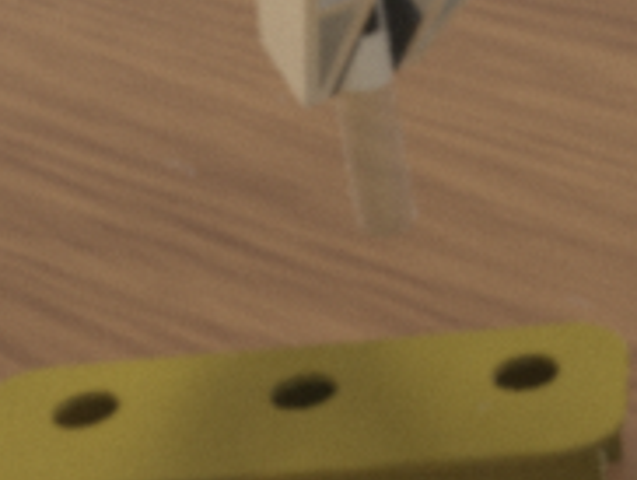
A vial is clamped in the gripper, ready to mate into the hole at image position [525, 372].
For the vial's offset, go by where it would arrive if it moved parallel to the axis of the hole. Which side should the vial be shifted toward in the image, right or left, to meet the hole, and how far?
Right, 15.6 mm
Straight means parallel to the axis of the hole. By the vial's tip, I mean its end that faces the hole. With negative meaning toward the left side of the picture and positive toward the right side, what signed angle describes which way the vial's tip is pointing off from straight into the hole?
-2°
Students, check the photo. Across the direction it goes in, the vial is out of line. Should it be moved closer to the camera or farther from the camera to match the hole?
Closer
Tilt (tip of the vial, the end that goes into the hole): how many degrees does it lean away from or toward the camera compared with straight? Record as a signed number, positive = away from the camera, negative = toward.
5°
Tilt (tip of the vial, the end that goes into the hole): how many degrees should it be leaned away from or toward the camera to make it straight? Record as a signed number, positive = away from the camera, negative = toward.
-5°
